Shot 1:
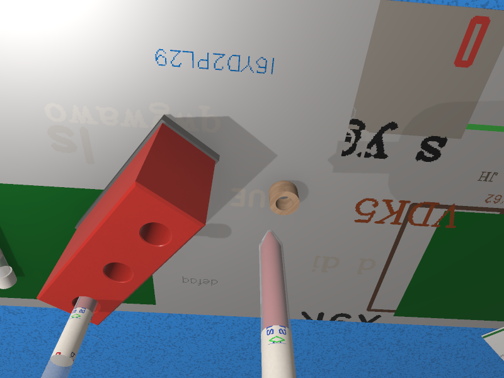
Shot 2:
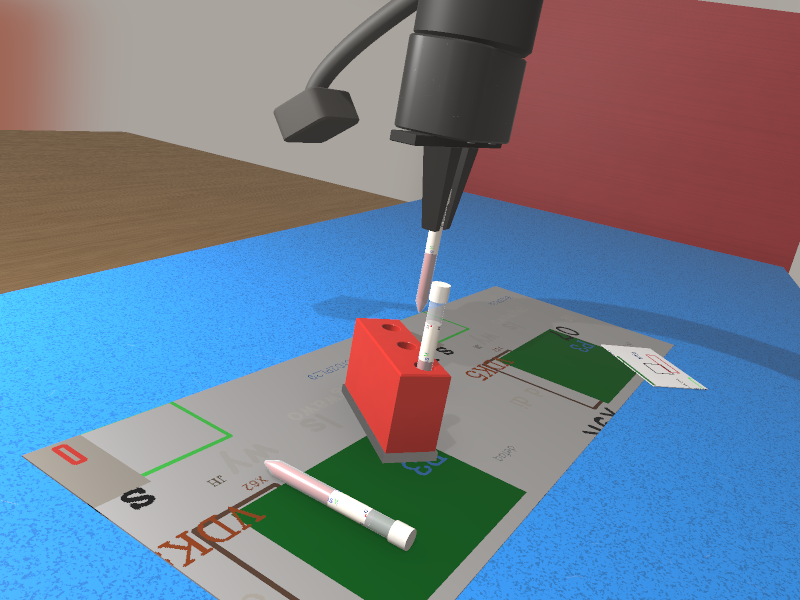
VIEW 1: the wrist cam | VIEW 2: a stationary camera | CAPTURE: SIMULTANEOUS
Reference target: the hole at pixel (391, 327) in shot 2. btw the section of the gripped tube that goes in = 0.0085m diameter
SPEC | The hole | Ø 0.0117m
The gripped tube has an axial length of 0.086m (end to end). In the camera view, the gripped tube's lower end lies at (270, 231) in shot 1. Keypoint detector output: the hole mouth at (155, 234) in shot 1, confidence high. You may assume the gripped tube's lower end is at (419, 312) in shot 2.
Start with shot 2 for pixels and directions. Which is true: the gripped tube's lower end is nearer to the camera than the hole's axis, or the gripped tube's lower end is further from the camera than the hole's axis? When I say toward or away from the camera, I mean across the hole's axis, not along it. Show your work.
Shot 2: tip at (419, 312), hole at (391, 327)
Shot 1: tip at (270, 231), hole at (155, 234)
Let g be the gap along the axis, d the offset away from shot 2's camera, and s the offset to the right in shot 2
s ≈ 16.3 mm
In shot 2 it looks 13.6 mm out along the axis: 0.94 g + 0.34 d - 0.01 s = 13.6
In shot 1 it looks -12.1 mm out along the axis: 0.7 g - 0.51 d + 0.5 s = -12.1
Solving: g = 0.2 mm, d = 40.0 mm
Answer: further
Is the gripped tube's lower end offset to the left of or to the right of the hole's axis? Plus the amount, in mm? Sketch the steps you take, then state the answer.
Tip at (419, 312), hole at (391, 327)
Gap along the axis ≈ 0.1 mm
Pushed straight in, it lands at (419, 312)
Its miss has a component of 24.8 px to the right
Scale that way ≈ 1.53 px/mm
Offset = 24.8 / 1.53 = 16.2 mm
Answer: 16.2 mm right
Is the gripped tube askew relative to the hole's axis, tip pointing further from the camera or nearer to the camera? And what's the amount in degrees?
0°
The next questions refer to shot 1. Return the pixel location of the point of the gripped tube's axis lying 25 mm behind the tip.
(273, 284)
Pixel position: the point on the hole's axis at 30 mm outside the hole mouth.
(135, 300)
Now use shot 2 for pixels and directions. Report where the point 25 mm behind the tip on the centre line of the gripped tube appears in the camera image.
(426, 277)
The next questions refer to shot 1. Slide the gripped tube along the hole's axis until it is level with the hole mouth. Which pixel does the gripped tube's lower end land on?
(270, 231)
